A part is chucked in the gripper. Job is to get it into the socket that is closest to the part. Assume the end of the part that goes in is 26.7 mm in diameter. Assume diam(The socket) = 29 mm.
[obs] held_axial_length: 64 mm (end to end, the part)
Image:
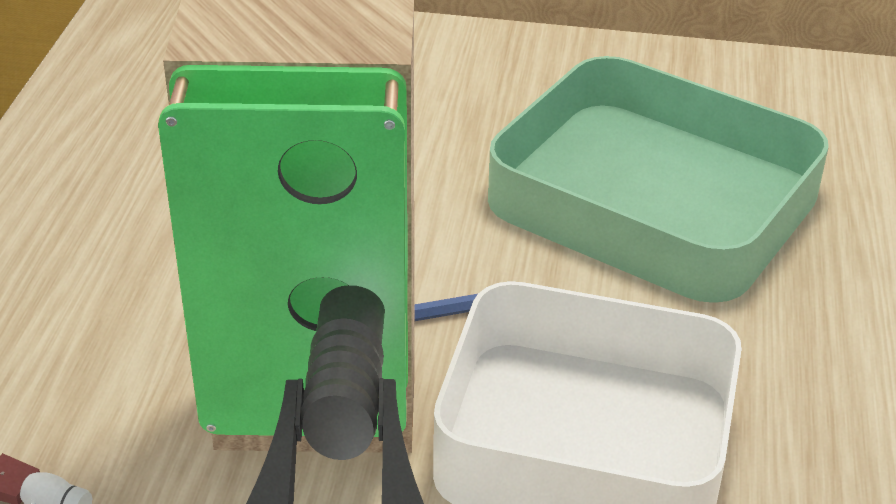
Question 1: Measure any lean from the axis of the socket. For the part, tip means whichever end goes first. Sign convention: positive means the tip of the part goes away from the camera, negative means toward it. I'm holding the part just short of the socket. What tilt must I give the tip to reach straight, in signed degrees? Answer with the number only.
4
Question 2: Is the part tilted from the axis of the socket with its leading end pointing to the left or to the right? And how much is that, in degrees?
1° right
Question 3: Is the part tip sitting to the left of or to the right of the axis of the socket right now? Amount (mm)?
12 mm right
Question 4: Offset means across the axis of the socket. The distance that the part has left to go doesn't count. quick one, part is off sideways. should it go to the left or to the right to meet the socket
to the left
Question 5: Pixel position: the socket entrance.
(324, 305)
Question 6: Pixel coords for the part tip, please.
(352, 307)
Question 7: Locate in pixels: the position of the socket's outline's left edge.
(289, 301)
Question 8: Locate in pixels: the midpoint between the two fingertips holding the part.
(341, 385)
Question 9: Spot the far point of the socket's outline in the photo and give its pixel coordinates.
(322, 330)
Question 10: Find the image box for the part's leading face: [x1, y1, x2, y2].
[322, 285, 383, 328]
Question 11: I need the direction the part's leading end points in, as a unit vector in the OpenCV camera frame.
[0.04, -0.69, 0.73]
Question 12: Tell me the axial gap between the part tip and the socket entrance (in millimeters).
1
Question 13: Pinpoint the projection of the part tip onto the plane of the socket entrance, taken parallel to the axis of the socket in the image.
(352, 305)
